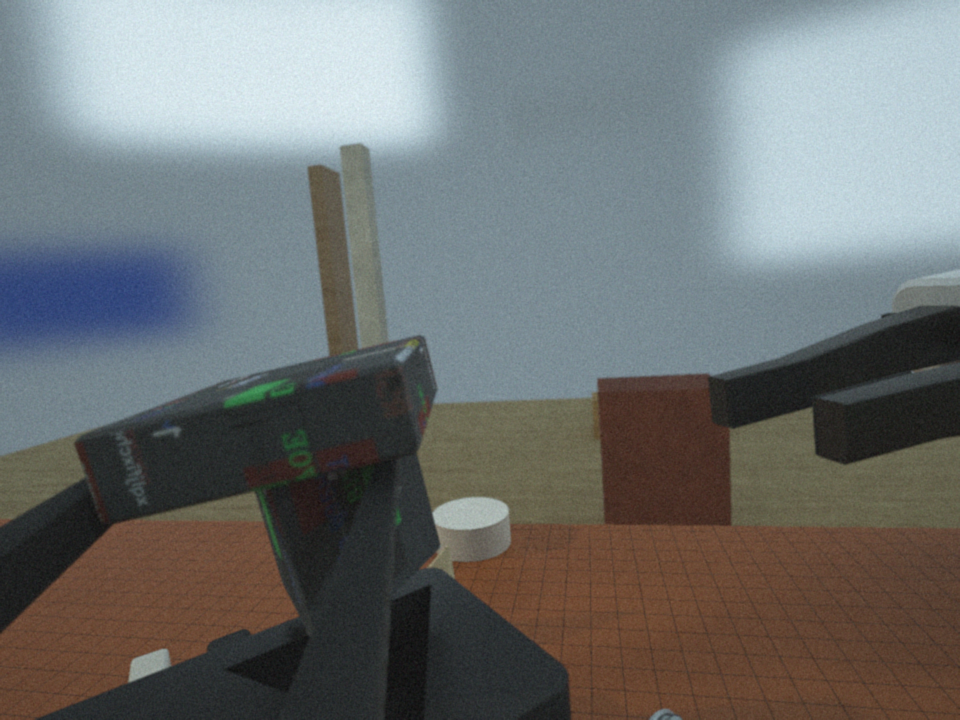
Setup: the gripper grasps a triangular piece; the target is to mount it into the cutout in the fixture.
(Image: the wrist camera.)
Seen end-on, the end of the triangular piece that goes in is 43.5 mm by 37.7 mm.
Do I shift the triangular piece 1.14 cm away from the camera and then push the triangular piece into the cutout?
Not yet. That move goes the wrong way. Swing the triangular piece's upper end 8.4 deg right, pivoting on its lower end. Twist it 32.3 deg counterclockwise, as seen from its upper end. Shift the triangular piece 1.14 cm towards the camera. Then push it straight in.
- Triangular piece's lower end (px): (351, 591)
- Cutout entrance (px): (360, 653)
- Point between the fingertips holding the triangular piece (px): (290, 438)
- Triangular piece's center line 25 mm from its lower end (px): (324, 496)
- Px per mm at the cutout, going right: 4.7
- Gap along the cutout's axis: 0.88 cm
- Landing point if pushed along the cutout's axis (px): (355, 625)
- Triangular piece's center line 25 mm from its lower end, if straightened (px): (340, 493)
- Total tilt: 8.6 deg
